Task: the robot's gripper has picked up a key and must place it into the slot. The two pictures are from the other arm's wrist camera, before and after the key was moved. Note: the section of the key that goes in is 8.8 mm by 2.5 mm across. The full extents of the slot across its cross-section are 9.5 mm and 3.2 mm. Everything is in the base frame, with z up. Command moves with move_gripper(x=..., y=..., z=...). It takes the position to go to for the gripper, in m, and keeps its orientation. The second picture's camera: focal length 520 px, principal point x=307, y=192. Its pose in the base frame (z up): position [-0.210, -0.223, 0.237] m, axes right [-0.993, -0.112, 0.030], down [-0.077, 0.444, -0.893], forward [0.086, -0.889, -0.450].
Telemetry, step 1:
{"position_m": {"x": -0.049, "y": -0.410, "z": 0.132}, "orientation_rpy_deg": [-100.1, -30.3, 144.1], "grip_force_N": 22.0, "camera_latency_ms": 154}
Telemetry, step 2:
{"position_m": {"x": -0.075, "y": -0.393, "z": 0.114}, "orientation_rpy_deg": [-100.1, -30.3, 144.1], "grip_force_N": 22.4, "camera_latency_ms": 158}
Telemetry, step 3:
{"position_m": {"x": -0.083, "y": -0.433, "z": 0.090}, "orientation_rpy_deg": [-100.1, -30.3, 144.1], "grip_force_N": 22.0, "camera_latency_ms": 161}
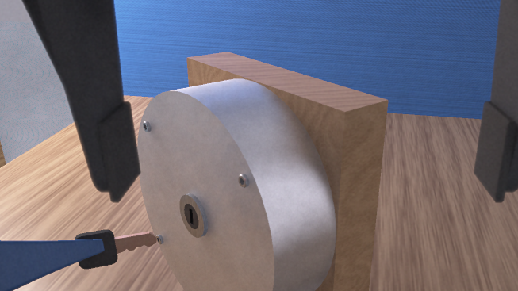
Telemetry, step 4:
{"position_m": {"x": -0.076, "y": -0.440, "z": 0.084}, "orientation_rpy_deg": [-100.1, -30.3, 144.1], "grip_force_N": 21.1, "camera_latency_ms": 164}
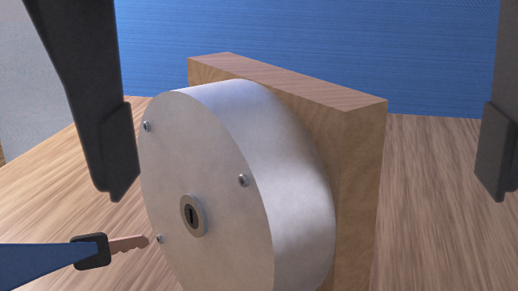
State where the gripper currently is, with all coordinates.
{"x": -0.076, "y": -0.440, "z": 0.084}
